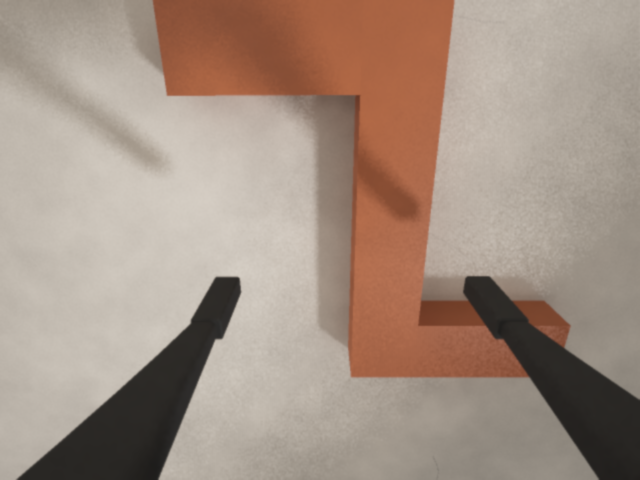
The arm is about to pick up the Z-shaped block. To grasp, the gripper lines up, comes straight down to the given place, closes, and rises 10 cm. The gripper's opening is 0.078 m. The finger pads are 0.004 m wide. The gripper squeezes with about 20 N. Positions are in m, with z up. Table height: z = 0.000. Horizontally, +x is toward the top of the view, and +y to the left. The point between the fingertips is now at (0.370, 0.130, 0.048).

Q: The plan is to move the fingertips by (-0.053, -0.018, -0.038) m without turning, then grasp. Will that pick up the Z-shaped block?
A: No.

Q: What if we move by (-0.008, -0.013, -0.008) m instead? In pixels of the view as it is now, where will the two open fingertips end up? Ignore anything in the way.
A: (281, 294) and (488, 293)

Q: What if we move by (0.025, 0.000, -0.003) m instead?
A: (236, 214) and (471, 213)
